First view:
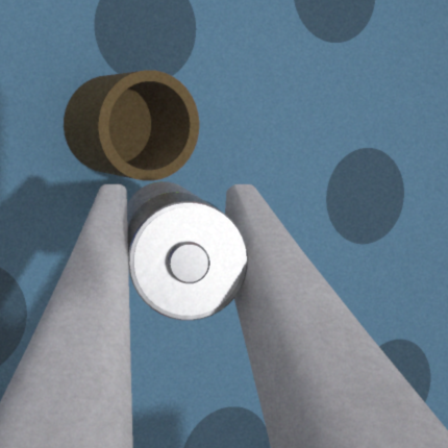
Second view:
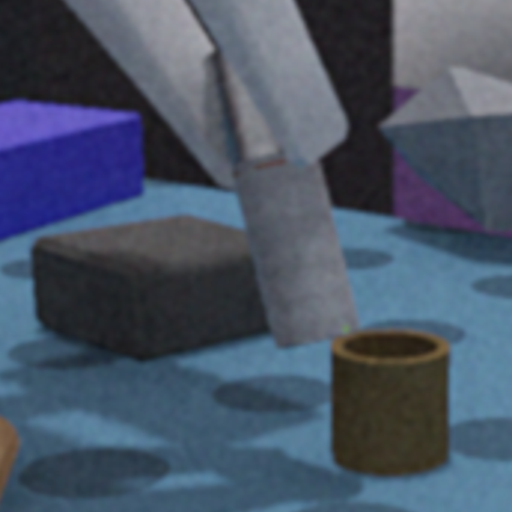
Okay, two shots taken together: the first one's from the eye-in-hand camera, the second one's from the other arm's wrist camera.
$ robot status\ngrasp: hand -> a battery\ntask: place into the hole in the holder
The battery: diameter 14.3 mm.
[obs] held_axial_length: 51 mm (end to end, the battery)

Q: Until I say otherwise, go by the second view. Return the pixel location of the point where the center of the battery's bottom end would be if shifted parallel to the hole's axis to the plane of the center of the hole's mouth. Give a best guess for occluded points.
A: [319, 366]
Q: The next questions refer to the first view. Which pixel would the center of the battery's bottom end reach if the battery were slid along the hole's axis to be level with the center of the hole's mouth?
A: [152, 216]
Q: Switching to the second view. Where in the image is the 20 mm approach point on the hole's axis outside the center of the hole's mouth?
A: [390, 236]
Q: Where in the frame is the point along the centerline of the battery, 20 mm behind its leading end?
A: [289, 225]
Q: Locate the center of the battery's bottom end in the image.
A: [319, 341]
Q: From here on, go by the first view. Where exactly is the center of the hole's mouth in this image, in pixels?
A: [150, 125]
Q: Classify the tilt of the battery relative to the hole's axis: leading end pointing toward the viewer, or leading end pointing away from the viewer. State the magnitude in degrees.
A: 22° away
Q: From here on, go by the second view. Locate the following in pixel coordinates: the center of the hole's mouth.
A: [390, 345]
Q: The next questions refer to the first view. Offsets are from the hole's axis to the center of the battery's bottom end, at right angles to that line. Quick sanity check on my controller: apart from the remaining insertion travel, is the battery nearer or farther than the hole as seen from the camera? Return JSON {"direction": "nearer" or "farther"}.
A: {"direction": "farther"}
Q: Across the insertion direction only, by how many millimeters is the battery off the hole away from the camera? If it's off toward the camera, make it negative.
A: +3.7 mm
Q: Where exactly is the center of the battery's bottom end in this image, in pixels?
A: [162, 219]
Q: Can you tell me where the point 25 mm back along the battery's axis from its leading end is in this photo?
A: [172, 236]
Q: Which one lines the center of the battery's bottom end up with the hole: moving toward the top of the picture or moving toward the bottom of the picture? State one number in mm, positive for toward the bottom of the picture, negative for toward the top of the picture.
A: -16.9
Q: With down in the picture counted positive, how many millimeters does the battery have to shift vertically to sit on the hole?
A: -16.9 mm
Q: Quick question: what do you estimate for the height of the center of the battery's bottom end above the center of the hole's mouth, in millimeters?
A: 4.6
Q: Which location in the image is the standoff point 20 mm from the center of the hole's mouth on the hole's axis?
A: [200, 127]
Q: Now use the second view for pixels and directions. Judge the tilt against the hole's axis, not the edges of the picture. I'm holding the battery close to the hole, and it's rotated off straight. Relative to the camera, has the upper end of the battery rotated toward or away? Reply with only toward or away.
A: away
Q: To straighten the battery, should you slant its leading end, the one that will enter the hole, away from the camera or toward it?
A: away
